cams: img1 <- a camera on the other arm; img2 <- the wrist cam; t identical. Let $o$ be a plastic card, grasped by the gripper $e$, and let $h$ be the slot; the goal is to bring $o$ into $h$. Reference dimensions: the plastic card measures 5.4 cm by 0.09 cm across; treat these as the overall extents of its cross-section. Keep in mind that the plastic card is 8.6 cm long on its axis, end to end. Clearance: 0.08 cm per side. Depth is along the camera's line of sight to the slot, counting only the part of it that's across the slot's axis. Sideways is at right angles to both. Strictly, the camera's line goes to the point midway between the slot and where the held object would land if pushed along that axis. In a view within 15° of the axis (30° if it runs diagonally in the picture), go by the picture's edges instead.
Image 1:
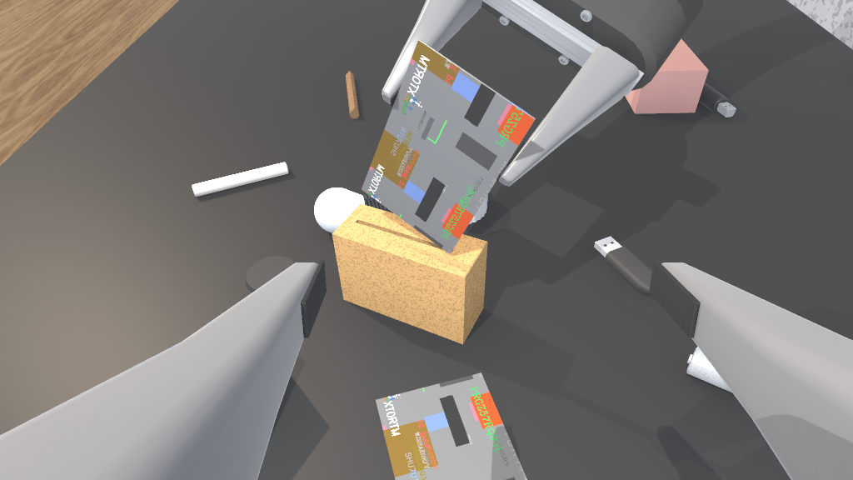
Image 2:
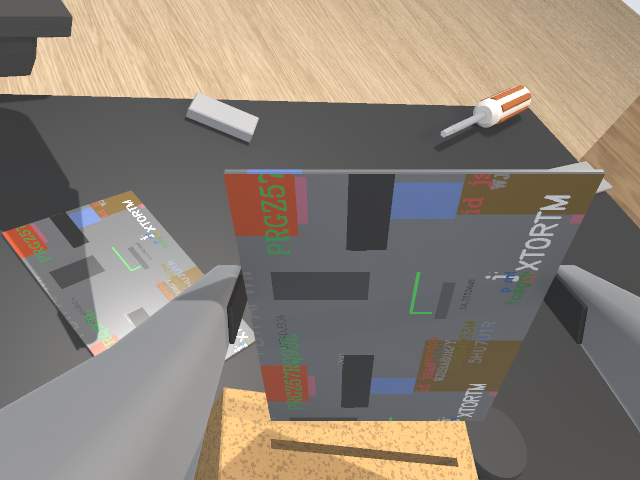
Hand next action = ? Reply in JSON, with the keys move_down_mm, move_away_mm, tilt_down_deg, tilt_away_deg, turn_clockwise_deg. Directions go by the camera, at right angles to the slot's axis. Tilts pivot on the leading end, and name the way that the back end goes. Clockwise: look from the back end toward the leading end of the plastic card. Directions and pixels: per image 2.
{"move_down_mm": 4.9, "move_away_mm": 0.7, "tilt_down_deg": 14, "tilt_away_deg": 19, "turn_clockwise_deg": -4}
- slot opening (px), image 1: [403, 235]
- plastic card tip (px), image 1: [405, 221]
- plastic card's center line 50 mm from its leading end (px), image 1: [442, 147]
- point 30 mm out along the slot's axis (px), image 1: [399, 187]
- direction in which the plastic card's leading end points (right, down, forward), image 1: [-0.34, 0.60, 0.72]
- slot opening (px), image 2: [369, 453]
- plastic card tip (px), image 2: [377, 419]
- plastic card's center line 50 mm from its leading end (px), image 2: [393, 311]
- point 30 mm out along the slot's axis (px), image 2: [425, 403]
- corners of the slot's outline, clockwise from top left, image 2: [270, 438], [456, 458], [458, 467], [270, 448]
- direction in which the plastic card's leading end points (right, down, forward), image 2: [0.00, 0.64, 0.76]
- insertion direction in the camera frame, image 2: [-0.39, 0.63, 0.67]
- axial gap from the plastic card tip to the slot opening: 13.0 mm
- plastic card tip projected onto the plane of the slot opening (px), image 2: [355, 440]
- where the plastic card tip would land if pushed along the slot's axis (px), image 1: [406, 241]

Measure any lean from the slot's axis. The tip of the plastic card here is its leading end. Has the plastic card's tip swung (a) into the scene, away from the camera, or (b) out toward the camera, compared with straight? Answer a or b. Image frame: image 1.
a

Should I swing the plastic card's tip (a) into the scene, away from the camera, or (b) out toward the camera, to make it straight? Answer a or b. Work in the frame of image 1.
b
